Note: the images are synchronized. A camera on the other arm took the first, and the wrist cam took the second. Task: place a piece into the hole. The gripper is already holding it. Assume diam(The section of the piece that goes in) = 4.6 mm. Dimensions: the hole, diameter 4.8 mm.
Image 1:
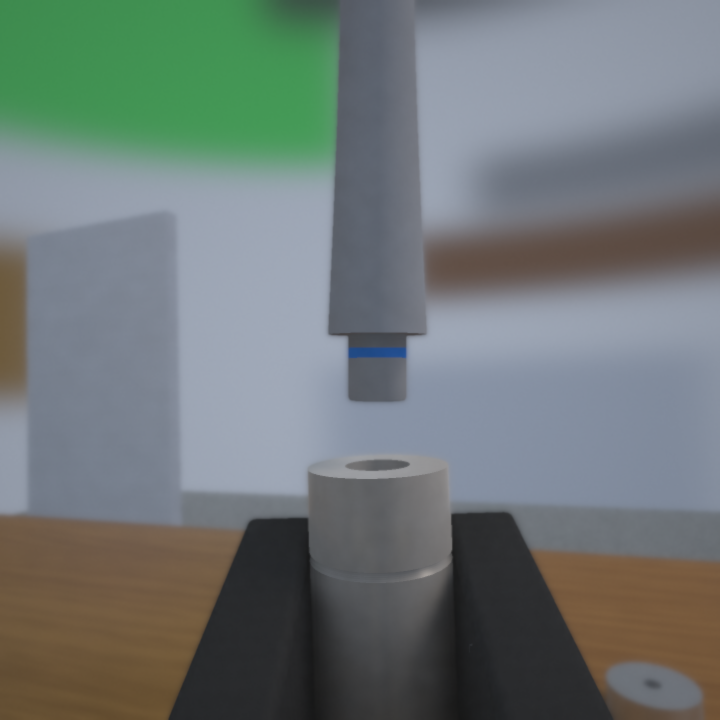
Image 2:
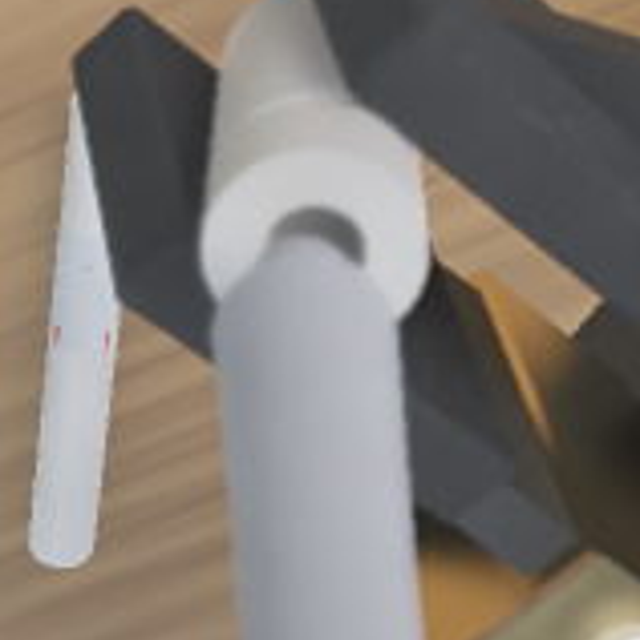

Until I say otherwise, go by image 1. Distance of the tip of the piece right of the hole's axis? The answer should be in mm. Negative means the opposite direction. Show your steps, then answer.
Leading end at (377, 400), hole at (377, 464)
Gap along the axis ≈ 4.7 mm
Pushed straight in, it lands at (379, 462)
Its miss has a component of 2.1 px right
Scale that way ≈ 13.27 px/mm
Offset = 2.1 / 13.27 = 0.2 mm
So: 0.2
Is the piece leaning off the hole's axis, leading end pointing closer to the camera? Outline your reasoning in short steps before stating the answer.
If it were straight, the piece would be seen about 87° from end-on
It's seen about 86° from end-on
Its back end leans 87 - 86 = 1° closer to the camera, so its leading end points farther from the camera
So: No
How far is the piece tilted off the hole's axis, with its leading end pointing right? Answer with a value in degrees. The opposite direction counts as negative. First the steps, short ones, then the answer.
Leading end at (377, 400)
20 mm back along its center line: (377, 139)
If it were straight, that would be at (368, 142)
The difference has a component of 9.1 px right
At about 12.95 px/mm, that's 9.1 / 12.95 = 0.7 mm
Its back end leans asin(0.7 / 20) = 2° that way, so its leading end points left
So: -2
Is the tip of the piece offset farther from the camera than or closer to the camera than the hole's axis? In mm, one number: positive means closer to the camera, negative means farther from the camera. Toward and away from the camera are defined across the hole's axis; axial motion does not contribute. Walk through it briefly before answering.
Image 1: leading end at (377, 400), hole at (377, 464)
Image 2: leading end at (299, 280), hole at (315, 252)
Let g be the gap along the axis, d the offset away from image 1's camera, and s the offset to the right in image 1
s ≈ 0.2 mm
In image 1 it looks 4.9 mm out along the axis: 0.99 g + 0.17 d = 4.9
In image 2 it looks 1.3 mm out along the axis: 0.44 g - 0.65 d - 0.62 s = 1.3
Solving: g = 4.8 mm, d = 1.0 mm
So: -1.0
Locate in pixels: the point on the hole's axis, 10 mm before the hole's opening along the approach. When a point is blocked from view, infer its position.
(372, 330)
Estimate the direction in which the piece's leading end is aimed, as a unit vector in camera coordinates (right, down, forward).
[0.00, 1.00, 0.00]
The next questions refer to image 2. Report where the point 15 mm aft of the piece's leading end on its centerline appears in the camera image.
(315, 457)
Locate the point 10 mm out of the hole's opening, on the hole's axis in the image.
(315, 356)
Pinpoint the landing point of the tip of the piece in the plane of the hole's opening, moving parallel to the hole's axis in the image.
(300, 234)
